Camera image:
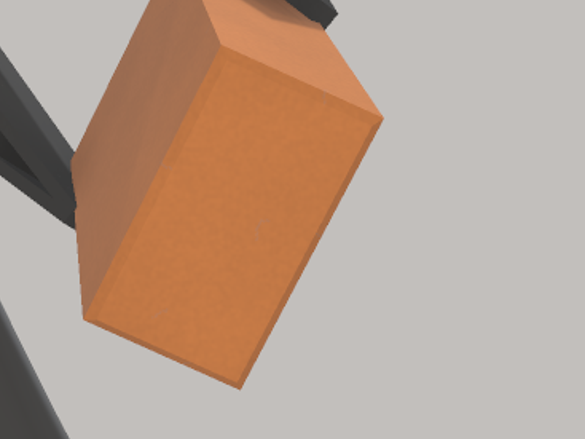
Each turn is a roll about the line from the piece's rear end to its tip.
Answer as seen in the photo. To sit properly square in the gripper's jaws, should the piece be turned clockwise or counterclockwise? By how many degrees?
14° clockwise
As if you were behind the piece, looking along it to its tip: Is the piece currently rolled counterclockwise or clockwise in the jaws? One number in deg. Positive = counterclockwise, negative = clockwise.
-14
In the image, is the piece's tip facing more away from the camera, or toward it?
Toward
